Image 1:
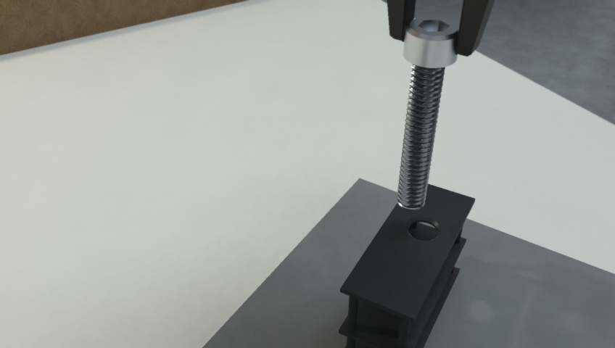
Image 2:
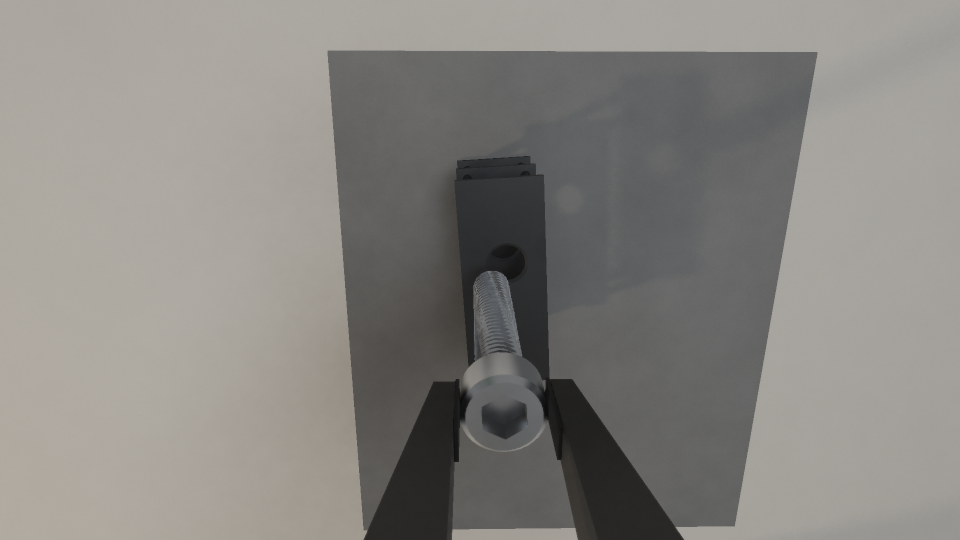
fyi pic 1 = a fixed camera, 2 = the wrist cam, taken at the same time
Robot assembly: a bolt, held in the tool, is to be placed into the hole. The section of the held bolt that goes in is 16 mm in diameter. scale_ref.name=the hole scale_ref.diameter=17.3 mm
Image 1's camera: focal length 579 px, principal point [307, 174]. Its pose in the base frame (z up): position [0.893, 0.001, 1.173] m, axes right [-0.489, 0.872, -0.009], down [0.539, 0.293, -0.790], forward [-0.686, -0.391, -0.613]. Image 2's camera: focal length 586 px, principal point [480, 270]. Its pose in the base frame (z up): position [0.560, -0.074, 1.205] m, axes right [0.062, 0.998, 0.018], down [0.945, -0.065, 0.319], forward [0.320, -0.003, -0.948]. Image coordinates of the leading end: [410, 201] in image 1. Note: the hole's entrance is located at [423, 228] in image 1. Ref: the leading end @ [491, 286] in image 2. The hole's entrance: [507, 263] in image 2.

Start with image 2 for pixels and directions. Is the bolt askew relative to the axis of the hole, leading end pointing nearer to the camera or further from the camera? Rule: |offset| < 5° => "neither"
neither

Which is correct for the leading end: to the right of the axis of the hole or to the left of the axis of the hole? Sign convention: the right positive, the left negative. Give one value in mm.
-8.8

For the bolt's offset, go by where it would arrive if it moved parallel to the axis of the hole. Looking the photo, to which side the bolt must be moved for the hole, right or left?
Right

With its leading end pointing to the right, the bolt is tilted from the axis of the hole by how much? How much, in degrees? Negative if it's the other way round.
0

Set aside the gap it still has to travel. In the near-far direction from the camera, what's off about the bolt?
It's too far from the camera.

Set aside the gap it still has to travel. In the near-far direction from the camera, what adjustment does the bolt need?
Move it nearer the camera.

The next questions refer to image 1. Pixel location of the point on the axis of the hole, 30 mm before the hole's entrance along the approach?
[429, 188]

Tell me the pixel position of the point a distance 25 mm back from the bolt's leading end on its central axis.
[415, 166]

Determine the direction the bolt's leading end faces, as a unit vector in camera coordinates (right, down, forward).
[0.01, 0.79, 0.61]

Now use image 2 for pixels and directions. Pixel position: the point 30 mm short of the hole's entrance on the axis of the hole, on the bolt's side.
[511, 285]

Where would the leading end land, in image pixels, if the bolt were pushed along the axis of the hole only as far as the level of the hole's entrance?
[489, 272]

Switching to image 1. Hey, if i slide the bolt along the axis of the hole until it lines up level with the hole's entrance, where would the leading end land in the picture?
[407, 227]
